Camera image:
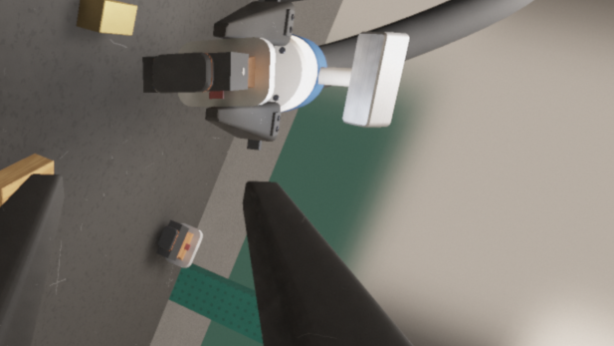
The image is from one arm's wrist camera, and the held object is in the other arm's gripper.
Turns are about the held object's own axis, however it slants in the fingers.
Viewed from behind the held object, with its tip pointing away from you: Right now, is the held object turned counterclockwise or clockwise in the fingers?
Clockwise
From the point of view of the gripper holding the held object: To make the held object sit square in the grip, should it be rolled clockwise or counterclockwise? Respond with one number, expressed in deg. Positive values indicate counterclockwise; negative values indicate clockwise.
5
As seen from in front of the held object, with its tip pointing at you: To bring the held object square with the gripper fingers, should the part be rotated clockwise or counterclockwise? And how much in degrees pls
Clockwise, 5°
